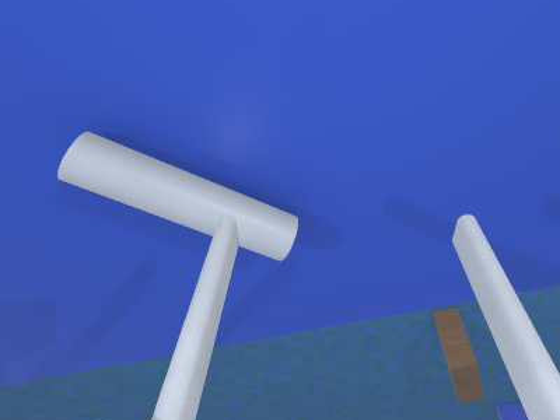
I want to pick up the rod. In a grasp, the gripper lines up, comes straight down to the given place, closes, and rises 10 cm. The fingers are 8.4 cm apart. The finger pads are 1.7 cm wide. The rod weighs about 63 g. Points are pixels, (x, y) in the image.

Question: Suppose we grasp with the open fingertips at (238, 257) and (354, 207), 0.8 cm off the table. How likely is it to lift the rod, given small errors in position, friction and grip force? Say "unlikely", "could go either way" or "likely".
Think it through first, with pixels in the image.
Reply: Way in: clear.
The fingers overlap it by 1.9 cm from their tips.
They meet a corner or a slope.
That's too steep for friction to hold.
Answer: unlikely
